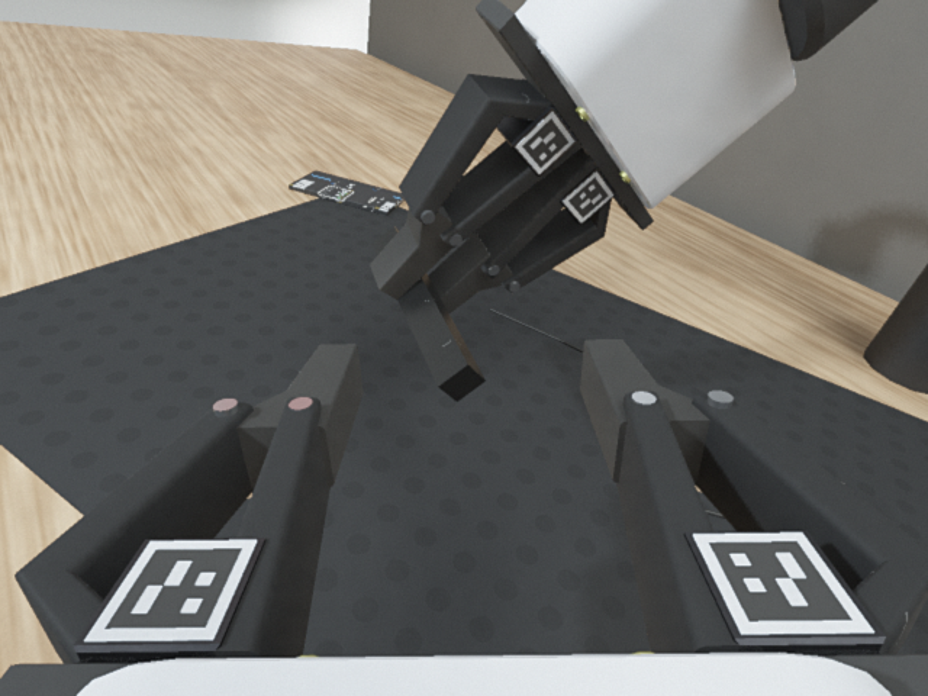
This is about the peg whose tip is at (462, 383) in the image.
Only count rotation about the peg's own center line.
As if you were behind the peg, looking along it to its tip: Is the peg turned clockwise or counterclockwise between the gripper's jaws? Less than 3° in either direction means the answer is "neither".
counterclockwise

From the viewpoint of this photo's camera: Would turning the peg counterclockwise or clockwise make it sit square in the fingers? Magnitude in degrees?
9° counterclockwise
